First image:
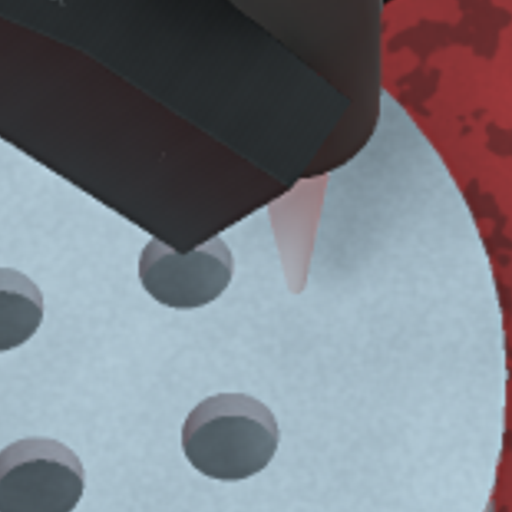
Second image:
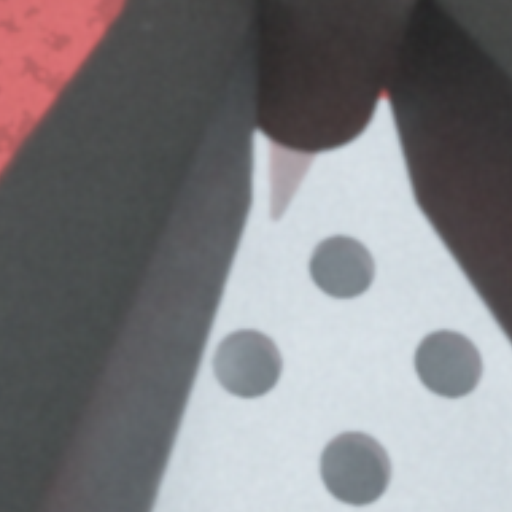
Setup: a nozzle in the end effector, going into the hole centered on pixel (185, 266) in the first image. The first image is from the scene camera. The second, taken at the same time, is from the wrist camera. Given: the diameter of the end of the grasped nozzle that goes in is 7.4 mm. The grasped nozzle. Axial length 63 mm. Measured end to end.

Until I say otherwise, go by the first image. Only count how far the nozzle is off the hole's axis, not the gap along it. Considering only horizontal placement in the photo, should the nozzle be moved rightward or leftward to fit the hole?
It should be moved leftward.
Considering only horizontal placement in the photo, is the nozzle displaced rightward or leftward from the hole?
It's displaced rightward.
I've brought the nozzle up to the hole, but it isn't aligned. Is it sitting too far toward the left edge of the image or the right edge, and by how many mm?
The right edge, 9.0 mm
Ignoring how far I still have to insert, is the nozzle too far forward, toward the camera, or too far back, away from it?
It's too far forward.
